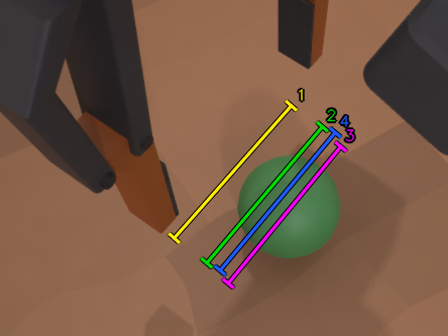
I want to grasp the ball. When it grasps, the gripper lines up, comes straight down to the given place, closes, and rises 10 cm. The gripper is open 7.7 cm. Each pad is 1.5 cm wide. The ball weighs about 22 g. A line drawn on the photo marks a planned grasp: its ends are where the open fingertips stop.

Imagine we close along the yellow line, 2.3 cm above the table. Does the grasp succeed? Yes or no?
No
